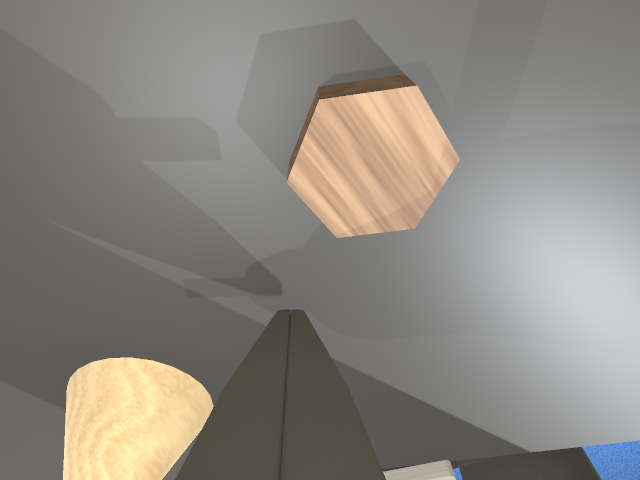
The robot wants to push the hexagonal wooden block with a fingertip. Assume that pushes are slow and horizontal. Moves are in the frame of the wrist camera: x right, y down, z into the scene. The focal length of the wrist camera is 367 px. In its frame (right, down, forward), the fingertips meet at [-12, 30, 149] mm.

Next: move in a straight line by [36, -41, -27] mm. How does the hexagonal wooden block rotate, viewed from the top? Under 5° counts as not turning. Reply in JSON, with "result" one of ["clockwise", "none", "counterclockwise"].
{"result": "counterclockwise"}
